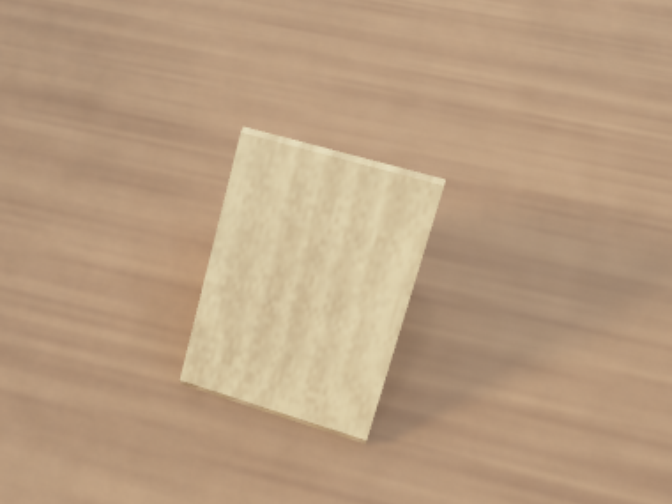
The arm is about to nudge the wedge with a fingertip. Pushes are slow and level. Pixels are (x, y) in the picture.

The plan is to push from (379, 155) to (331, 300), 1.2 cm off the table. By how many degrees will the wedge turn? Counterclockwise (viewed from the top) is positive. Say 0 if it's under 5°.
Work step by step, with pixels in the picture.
In the picture, it goes mostly down.
The center of mass is at (312, 277). Projected to the push's height, it's at (311, 283).
The push's line passes right of the center of mass.
Pushing down, right of the center of mass, turns it clockwise.
Answer: -17
